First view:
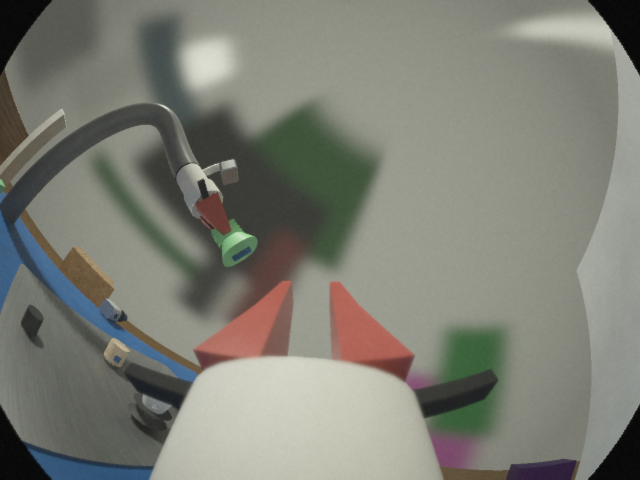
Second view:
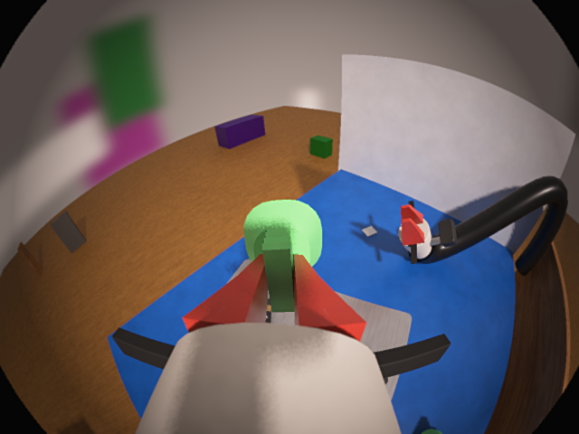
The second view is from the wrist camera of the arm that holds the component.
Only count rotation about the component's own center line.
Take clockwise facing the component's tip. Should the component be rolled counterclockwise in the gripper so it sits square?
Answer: Yes
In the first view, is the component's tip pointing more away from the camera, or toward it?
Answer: Toward
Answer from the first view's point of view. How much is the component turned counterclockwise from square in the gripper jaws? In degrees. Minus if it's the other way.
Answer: -4
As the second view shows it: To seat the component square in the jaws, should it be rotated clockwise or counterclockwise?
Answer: Clockwise
